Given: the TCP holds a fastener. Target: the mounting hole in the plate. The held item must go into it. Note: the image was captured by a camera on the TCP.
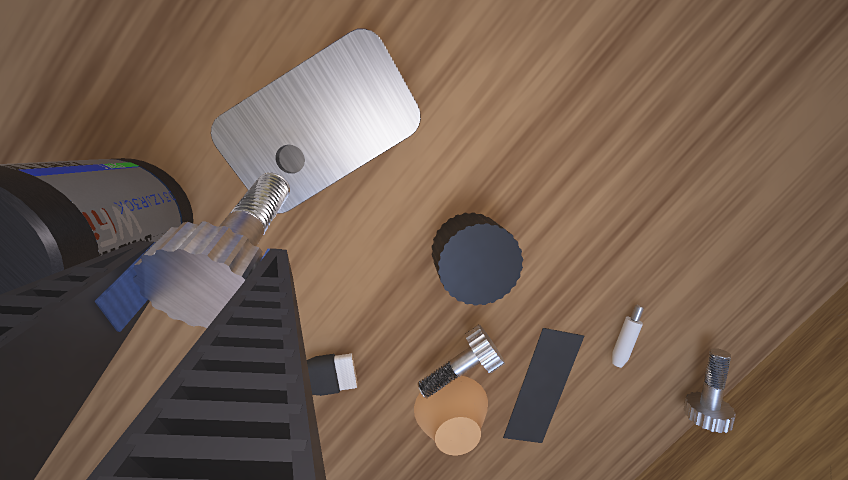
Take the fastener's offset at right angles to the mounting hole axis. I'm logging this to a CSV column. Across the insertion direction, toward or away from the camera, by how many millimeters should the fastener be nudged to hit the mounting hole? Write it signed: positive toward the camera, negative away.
-0.7
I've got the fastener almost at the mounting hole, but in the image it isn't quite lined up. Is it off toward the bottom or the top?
bottom
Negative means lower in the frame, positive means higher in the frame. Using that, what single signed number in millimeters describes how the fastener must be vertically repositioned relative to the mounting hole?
+8.8 mm
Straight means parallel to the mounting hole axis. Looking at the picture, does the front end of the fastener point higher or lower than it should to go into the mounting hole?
higher
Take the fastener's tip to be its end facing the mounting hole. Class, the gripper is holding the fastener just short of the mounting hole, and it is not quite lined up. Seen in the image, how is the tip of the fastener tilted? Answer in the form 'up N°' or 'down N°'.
up 20°
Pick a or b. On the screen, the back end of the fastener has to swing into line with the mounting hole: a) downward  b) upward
b
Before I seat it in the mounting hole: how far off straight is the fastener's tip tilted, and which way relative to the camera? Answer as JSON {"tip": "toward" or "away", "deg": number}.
{"tip": "toward", "deg": 11}
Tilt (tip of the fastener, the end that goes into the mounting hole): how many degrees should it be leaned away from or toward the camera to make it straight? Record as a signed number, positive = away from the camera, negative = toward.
11°
